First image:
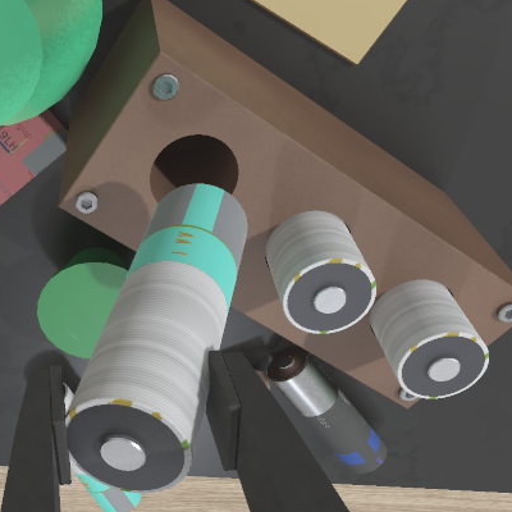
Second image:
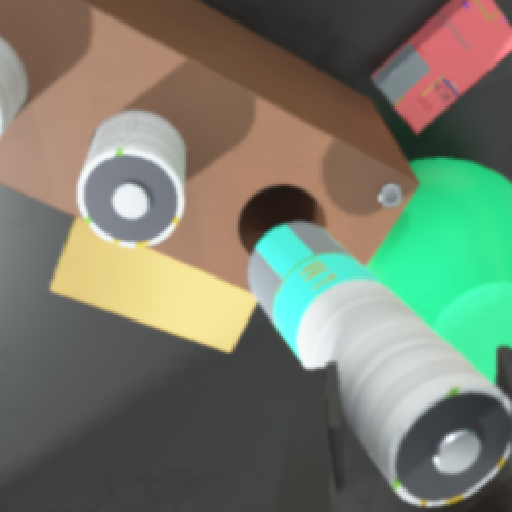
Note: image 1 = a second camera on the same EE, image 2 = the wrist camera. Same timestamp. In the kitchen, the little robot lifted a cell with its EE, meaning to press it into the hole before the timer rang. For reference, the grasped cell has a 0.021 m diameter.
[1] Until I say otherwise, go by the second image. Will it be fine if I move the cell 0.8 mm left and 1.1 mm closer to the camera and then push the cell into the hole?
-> No. That move goes the wrong way. Swing the cell's rear end 15° left, pivoting on its tip. Move the cell 0.8 mm left and 1.1 mm farther from the camera. Then guide it straight in.
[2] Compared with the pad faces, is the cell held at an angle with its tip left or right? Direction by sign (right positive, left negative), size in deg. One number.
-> -20
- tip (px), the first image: (199, 226)
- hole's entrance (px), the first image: (193, 177)
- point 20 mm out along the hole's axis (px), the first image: (201, 213)
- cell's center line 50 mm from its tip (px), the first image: (151, 368)
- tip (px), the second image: (293, 268)
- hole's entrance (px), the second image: (282, 226)
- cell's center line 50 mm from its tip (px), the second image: (394, 380)
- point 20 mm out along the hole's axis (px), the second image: (289, 264)
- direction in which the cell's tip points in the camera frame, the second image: [-0.35, -0.47, 0.81]
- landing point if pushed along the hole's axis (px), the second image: (284, 222)
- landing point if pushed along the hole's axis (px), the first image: (190, 182)
